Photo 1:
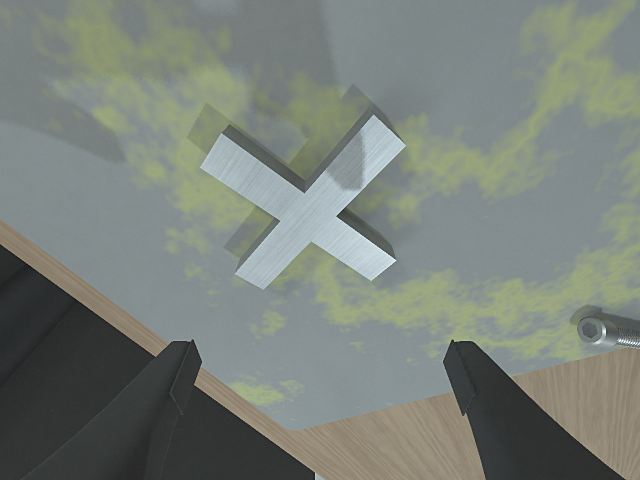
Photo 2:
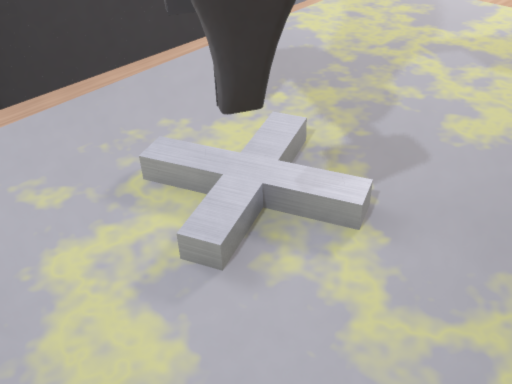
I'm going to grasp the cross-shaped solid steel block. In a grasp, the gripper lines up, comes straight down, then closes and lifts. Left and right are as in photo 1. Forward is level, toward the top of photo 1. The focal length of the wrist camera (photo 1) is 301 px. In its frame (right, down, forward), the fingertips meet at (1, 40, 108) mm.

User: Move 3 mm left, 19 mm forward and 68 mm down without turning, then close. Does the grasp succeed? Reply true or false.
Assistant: true

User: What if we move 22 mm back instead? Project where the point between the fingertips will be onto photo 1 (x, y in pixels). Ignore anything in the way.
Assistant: (320, 384)

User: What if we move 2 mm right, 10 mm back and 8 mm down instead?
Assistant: (325, 348)

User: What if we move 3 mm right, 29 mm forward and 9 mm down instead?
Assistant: (330, 272)

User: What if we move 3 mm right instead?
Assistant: (329, 350)

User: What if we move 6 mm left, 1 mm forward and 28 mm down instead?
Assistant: (307, 291)

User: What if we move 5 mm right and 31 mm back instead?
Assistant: (333, 396)

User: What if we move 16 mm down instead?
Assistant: (321, 316)

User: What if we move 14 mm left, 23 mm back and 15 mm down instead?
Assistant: (289, 352)
